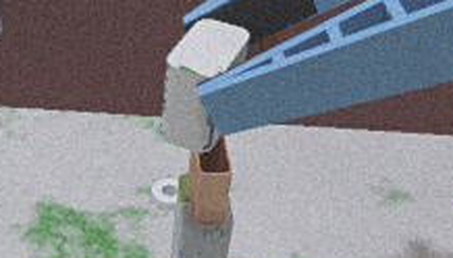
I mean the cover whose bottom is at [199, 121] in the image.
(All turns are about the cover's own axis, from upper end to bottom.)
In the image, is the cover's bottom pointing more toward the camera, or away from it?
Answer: away
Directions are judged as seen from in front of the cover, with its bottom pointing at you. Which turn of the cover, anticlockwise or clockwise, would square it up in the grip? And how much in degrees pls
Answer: 28 degrees clockwise
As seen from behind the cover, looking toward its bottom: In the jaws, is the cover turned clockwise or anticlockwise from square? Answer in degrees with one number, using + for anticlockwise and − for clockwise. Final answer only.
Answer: -28
